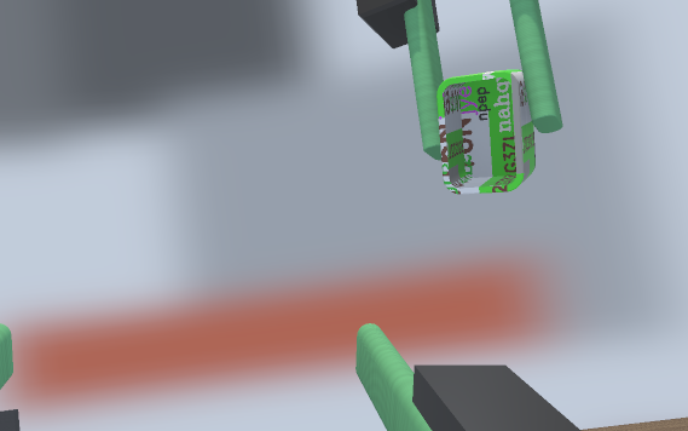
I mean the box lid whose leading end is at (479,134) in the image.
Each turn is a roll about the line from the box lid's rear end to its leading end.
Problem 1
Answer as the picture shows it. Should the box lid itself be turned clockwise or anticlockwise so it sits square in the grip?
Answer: Anticlockwise

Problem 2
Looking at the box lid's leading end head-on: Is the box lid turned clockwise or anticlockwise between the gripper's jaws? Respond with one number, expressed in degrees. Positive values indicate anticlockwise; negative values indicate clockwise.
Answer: -10

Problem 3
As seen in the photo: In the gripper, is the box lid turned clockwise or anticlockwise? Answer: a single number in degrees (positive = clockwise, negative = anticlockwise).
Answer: 10

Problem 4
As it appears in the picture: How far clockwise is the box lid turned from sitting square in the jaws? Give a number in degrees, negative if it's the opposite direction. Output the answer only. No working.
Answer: 10

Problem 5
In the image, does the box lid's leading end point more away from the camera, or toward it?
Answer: Toward
